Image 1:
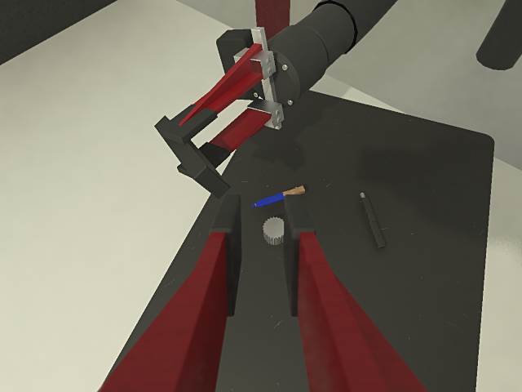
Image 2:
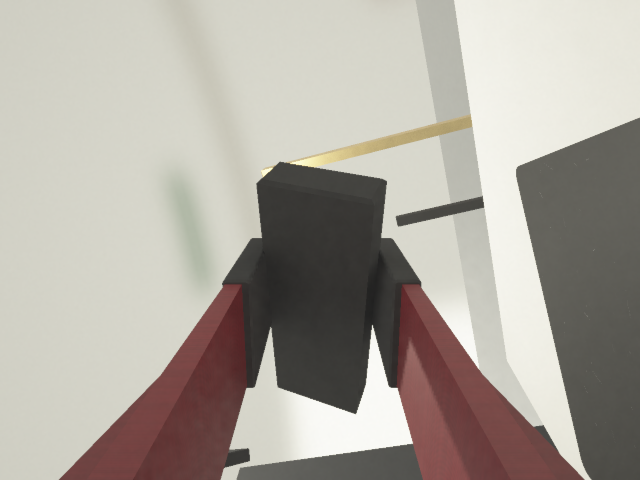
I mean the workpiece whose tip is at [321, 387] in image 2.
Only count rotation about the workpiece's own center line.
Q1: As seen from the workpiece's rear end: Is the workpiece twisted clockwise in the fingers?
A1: yes
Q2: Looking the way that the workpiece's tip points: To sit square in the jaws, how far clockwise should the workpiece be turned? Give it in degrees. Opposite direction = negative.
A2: -21
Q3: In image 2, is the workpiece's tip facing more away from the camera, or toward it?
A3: away
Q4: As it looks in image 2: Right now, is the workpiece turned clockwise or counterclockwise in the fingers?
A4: clockwise
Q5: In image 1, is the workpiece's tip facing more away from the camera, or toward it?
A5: toward
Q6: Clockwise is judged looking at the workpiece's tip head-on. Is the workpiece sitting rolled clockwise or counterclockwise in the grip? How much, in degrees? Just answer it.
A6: counterclockwise, 21°
